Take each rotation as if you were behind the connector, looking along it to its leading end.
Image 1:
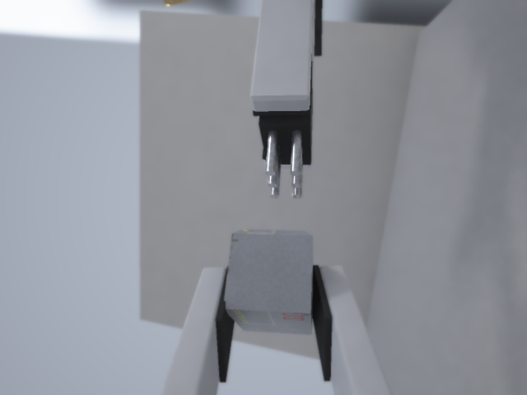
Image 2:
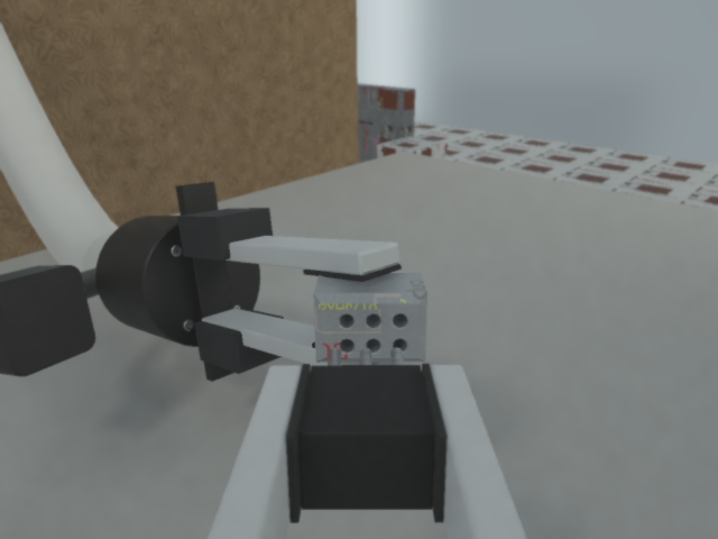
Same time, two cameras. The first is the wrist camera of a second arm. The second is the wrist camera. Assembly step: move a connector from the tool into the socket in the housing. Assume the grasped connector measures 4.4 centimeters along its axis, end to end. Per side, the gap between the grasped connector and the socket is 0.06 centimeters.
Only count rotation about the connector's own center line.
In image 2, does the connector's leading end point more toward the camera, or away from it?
away
